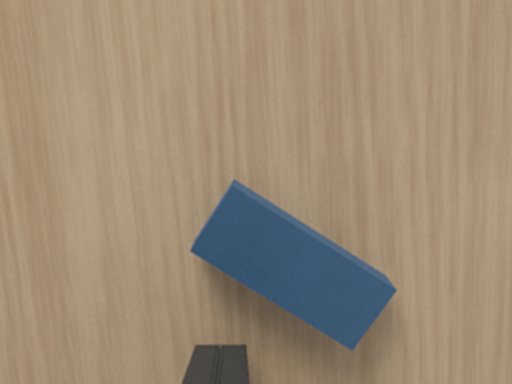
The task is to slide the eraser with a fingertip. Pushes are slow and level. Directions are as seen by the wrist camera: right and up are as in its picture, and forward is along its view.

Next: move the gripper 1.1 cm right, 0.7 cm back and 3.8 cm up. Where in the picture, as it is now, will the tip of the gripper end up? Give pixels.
[260, 236]

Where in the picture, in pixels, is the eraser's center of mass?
[292, 263]

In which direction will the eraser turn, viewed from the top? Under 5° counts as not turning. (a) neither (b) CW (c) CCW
b
